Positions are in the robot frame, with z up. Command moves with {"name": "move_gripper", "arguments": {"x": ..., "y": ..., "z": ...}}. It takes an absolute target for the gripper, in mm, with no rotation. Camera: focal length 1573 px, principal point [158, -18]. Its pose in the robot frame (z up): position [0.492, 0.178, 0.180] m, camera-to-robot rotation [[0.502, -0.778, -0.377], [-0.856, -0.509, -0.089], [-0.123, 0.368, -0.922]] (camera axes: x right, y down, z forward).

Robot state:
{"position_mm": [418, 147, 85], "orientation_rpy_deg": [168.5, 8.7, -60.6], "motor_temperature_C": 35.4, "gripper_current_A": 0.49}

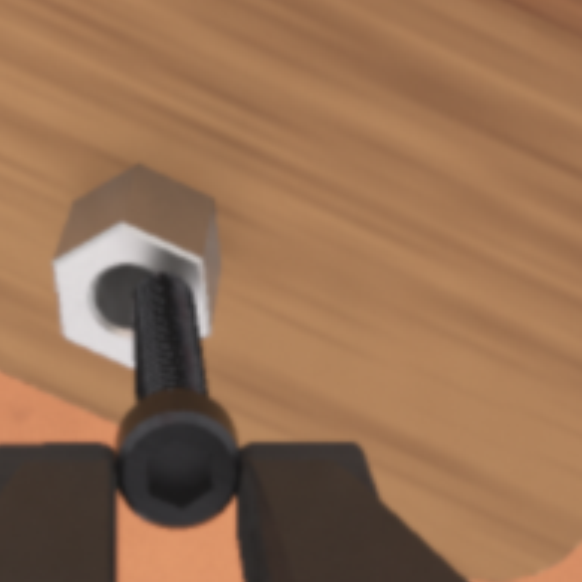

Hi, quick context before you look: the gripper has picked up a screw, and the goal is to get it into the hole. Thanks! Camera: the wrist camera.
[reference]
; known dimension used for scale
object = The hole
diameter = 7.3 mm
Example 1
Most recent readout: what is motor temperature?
35.4 C
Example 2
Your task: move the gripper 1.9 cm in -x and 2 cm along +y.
{"name": "move_gripper", "arguments": {"x": 399, "y": 167, "z": 85}}
